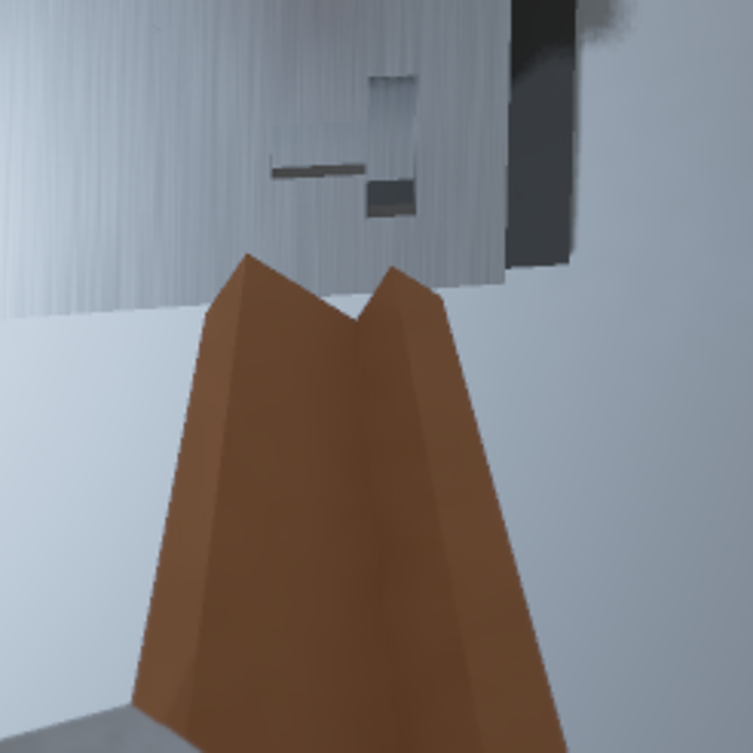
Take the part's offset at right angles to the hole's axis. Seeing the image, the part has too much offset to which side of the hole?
The left

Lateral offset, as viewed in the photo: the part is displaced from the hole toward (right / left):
Left

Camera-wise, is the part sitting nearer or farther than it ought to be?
nearer

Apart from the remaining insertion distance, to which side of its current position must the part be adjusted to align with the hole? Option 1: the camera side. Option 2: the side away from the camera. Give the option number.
2

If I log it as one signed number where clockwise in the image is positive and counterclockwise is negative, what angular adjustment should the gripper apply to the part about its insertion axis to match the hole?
-34°

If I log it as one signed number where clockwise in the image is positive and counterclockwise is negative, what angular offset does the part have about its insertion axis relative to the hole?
34°

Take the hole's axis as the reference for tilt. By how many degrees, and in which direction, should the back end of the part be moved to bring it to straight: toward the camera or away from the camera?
5°, away from the camera

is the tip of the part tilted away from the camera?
yes

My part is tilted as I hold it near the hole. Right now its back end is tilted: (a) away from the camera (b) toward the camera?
b
